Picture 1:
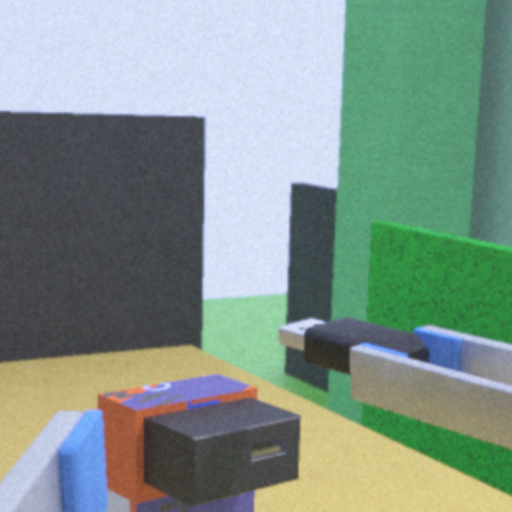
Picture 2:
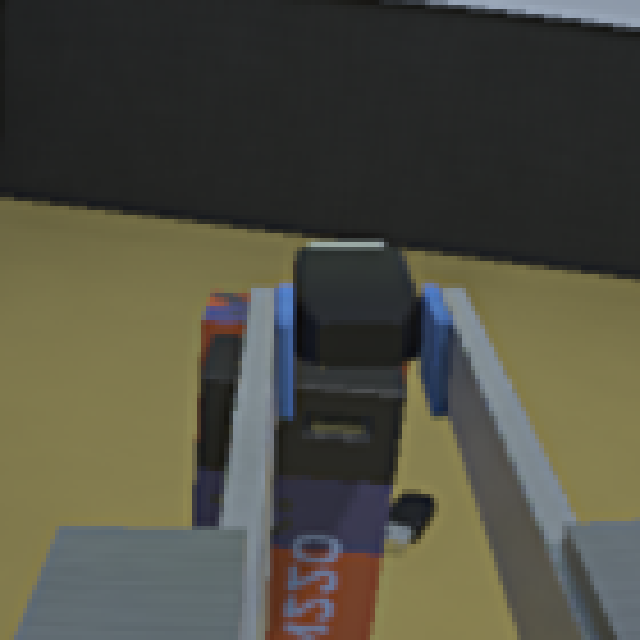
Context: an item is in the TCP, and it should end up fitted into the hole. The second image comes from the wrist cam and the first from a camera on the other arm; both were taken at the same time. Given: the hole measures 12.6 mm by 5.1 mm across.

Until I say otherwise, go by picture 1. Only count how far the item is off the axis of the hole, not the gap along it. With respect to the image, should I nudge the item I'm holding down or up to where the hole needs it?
down

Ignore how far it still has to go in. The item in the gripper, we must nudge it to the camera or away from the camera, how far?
Away from the camera, 16.3 mm.

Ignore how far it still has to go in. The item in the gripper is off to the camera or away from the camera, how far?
To the camera, 16.3 mm.

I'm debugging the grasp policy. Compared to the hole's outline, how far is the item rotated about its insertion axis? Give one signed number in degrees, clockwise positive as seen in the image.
-5°

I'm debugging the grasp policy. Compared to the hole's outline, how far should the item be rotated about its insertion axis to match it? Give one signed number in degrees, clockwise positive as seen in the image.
5°
